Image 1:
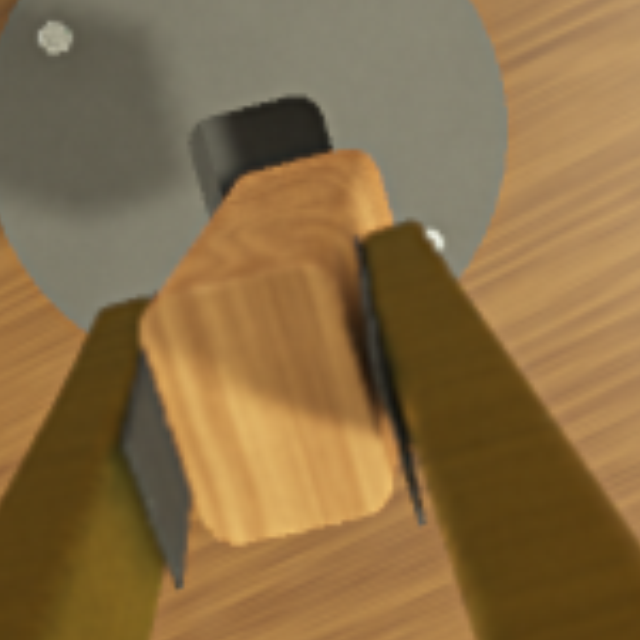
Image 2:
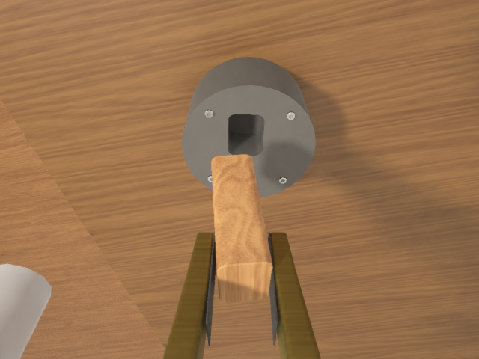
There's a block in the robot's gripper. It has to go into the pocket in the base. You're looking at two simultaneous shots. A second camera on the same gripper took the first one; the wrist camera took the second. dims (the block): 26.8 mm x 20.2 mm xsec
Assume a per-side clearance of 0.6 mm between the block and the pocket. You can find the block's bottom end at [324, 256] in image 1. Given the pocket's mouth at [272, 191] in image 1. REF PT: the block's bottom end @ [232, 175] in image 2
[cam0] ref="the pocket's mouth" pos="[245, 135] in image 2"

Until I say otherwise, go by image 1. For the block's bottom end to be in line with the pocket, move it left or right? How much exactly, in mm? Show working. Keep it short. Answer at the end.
Tip at [324, 256], pocket at [272, 191]
Gap along the axis ≈ 39.0 mm
Pushed straight in, it lands at [317, 178]
Its miss has a component of 45.1 px right
Scale that way ≈ 6.46 px/mm
Offset = 45.1 / 6.46 = 7.0 mm
=> 7.0 mm left
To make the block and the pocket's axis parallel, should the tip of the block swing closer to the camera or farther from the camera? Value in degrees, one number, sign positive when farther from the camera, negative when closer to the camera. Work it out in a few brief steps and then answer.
Tip at [324, 256]
50 mm back along its center line: [279, 374]
If it were straight, that would be at [338, 405]
The difference has a component of 32.3 px closer to the camera
At about 8.83 px/mm, that's 32.3 / 8.83 = 3.7 mm
Its back end leans asin(3.7 / 50) = 4° that way, so its tip points farther from the camera
=> -4
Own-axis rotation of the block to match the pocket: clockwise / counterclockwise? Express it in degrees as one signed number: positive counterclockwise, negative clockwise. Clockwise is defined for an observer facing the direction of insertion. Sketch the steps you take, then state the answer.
Across its tip, its midline runs from [255, 274] to [394, 238]
Matched to the pocket, that would run from [255, 272] to [395, 240]
So it's rolled about 2° counterclockwise
=> -2
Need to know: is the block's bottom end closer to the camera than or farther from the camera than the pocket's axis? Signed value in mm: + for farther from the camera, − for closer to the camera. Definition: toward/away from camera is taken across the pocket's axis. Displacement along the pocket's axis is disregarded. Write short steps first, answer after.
Image 1: tip at [324, 256], pocket at [272, 191]
Image 2: tip at [232, 175], pocket at [245, 135]
Let g be the gap along the axis, d the offset away from image 1's camera, and s the offset to the right in image 1
s ≈ 7.0 mm
In image 1 it looks 8.6 mm out along the axis: 0.27 g + 0.96 d - 0.05 s = 8.6
In image 2 it looks 19.7 mm out along the axis: 0.51 g - 0.83 d - 0.22 s = 19.7
Solving: g = 39.0 mm, d = -1.6 mm
=> -1.6
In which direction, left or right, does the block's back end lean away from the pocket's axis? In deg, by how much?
7 degrees left
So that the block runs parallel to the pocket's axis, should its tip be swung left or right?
Left
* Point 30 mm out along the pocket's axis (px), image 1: [272, 251]
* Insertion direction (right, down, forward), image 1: [0.01, -0.34, 0.94]
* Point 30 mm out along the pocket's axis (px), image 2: [246, 164]
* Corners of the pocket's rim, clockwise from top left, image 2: [227, 114], [265, 114], [262, 155], [227, 154]
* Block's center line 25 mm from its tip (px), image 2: [236, 212]
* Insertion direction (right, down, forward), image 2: [0.00, -0.60, 0.80]
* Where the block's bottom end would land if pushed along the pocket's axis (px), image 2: [233, 135]
